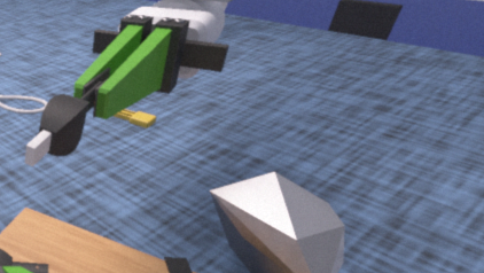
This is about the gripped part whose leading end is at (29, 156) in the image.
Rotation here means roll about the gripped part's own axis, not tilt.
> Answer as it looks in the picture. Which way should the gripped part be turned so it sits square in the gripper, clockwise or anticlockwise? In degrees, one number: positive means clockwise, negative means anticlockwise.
-8
